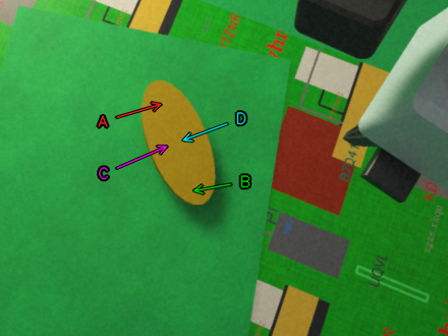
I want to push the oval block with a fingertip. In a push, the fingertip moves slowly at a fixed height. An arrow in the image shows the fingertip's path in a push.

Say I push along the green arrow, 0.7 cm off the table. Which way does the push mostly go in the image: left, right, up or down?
left

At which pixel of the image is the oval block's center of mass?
(176, 142)

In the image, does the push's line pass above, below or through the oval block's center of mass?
Below it

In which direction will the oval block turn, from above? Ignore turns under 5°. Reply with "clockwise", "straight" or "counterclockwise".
clockwise
